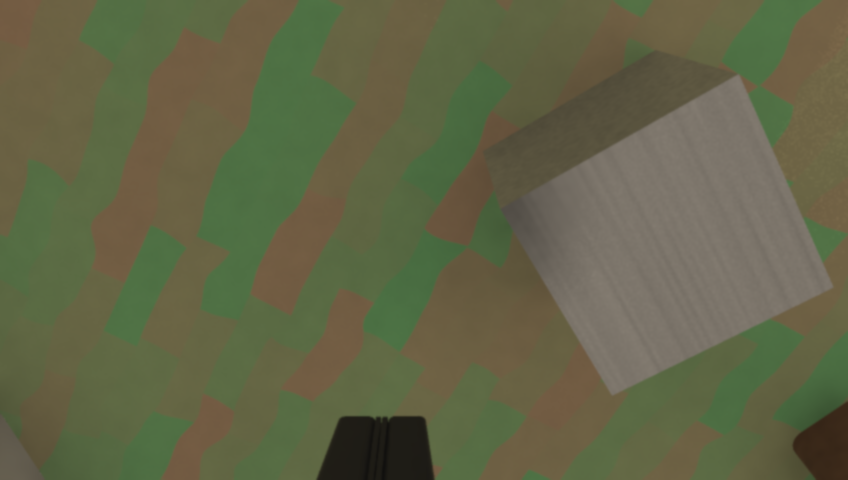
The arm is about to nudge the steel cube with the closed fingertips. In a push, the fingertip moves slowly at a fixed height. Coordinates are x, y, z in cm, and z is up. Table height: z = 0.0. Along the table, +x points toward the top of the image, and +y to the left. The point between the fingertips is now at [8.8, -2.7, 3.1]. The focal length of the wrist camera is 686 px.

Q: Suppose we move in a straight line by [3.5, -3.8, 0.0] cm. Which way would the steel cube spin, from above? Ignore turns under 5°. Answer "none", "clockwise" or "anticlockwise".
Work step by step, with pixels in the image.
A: The push goes from [383, 450] to [607, 275].
In the image, it goes mostly right.
The center of mass is at [635, 210]. Projected to the push's height, it's at [656, 233].
The push's line passes through the center of mass.
Pushing right, through the center of mass, slides it with almost no turn.
Answer: none

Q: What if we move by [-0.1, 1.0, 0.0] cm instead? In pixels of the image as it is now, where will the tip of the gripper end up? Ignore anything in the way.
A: [327, 452]

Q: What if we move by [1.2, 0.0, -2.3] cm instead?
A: [389, 332]
